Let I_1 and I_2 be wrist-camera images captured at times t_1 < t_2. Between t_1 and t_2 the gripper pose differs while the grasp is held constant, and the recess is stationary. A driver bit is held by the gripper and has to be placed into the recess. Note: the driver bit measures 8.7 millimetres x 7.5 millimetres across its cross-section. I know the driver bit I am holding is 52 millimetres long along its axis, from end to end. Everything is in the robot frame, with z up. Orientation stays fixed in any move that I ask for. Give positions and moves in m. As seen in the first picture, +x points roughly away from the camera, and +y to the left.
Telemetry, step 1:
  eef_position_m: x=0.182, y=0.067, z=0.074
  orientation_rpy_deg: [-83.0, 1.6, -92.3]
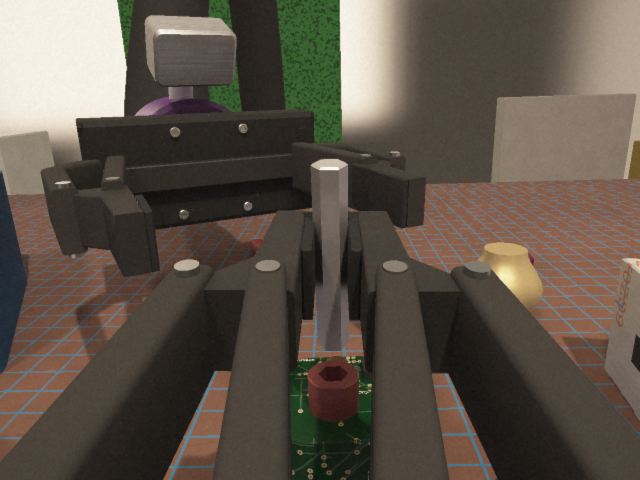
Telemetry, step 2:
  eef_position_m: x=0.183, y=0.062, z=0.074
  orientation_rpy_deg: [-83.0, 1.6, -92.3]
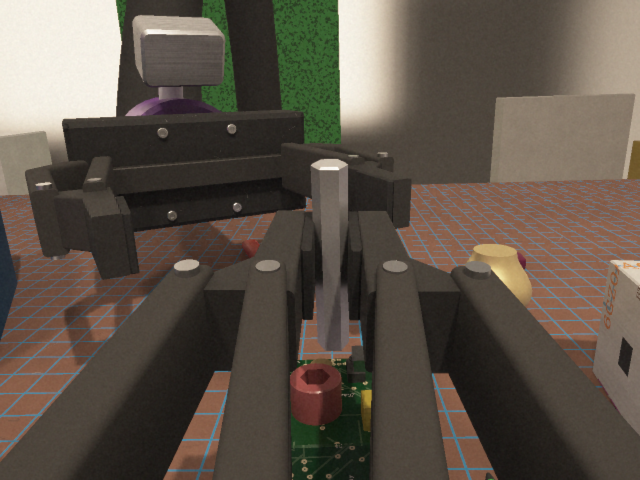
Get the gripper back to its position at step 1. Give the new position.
x=0.182, y=0.067, z=0.074
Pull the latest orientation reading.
[-83.0, 1.6, -92.3]
